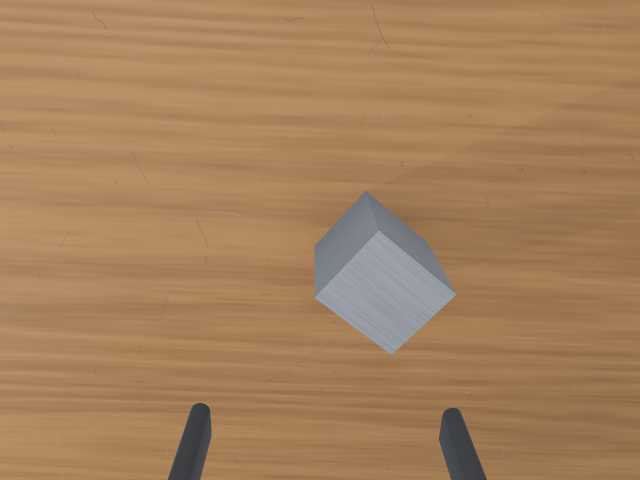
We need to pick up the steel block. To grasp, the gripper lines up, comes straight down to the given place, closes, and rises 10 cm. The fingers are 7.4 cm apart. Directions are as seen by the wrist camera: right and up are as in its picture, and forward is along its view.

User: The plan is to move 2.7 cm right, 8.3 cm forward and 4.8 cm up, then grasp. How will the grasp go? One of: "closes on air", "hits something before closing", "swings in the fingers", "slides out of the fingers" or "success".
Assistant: success
